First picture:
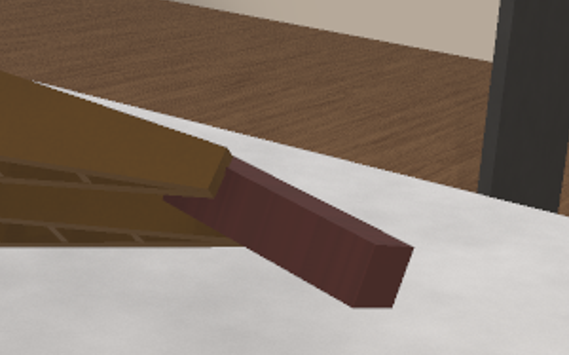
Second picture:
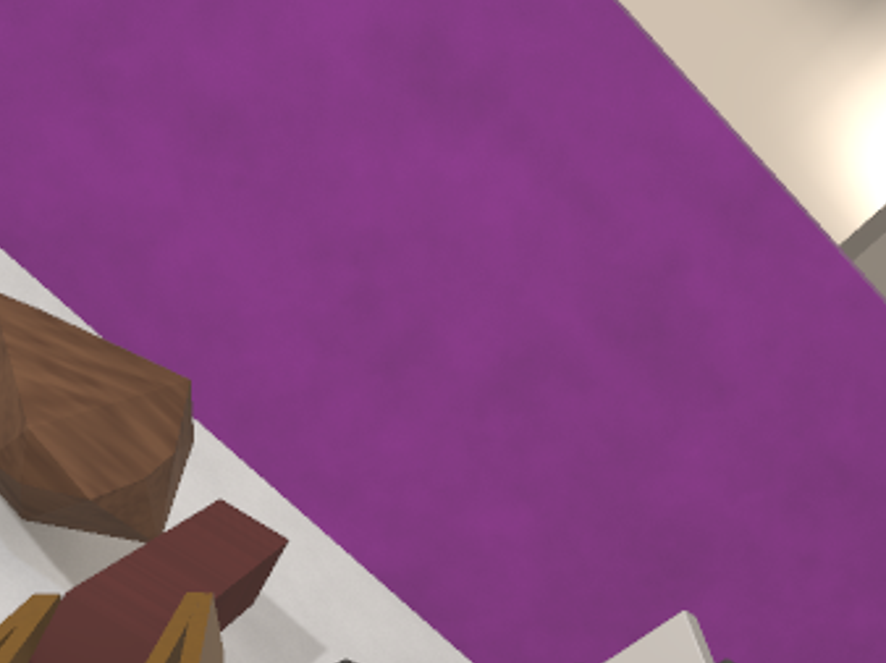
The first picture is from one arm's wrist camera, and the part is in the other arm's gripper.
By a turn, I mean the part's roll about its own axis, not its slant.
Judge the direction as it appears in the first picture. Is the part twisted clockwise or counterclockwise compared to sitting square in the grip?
counterclockwise
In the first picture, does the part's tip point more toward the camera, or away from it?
toward
